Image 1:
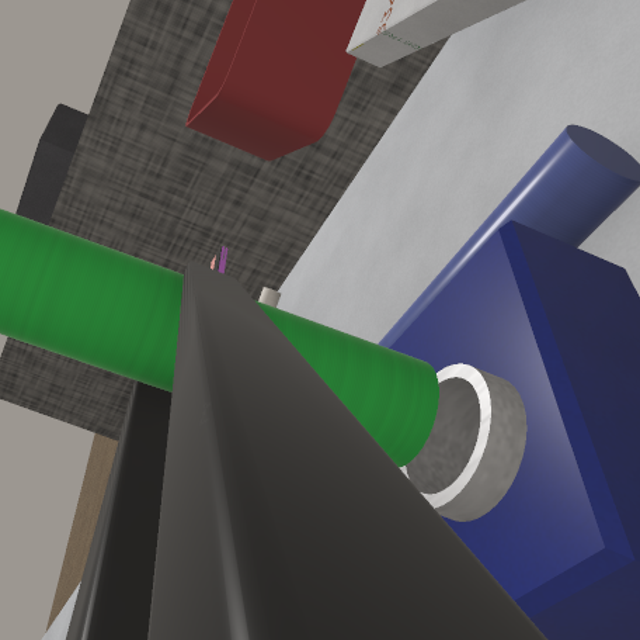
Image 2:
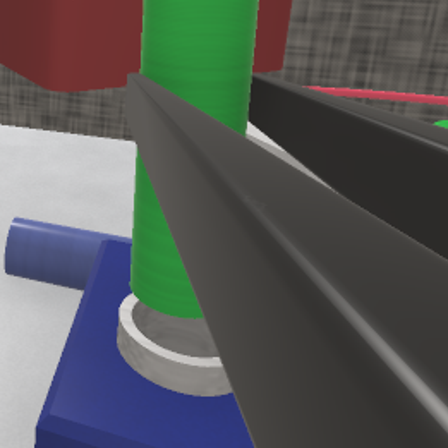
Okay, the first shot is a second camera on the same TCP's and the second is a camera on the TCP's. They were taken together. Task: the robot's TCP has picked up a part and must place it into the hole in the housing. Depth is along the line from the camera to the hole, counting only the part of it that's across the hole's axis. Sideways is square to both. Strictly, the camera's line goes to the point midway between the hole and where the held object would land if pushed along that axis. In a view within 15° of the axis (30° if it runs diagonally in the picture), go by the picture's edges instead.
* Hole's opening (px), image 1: (440, 434)
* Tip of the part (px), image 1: (406, 413)
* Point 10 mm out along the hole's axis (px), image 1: (384, 413)
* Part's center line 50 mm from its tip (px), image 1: (118, 312)
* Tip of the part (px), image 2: (178, 290)
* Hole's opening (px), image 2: (184, 323)
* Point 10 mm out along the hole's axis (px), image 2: (190, 276)
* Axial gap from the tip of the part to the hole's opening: 5 mm
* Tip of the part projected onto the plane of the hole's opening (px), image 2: (176, 310)
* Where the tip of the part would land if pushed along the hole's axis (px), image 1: (431, 423)
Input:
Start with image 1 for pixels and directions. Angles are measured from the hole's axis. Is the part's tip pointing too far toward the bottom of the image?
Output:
No
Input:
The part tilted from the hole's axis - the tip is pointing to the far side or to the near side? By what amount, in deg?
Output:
Near side, 1°
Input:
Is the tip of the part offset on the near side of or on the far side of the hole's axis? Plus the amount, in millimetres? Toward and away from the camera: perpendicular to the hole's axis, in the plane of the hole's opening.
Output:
Far side, 4 mm
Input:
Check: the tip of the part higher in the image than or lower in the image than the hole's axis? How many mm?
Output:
Higher, 1 mm
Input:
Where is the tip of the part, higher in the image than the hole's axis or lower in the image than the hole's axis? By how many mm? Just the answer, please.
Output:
Higher, 1 mm
